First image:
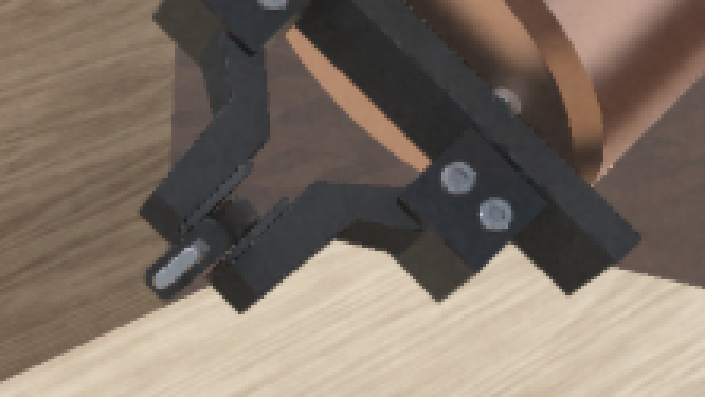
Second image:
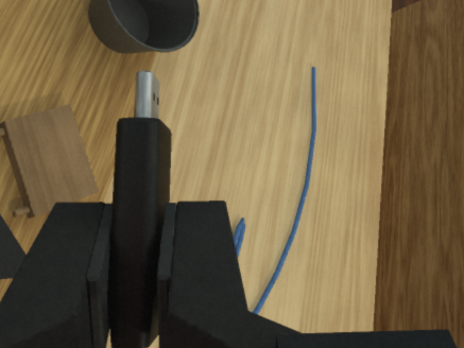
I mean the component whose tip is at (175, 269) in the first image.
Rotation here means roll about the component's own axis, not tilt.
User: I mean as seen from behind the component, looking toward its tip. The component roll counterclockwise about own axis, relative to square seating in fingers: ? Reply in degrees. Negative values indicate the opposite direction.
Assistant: 4
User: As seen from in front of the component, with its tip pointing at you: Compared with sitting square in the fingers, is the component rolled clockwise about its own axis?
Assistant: yes
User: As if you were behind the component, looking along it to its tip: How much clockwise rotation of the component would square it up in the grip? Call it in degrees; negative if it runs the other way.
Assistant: 4
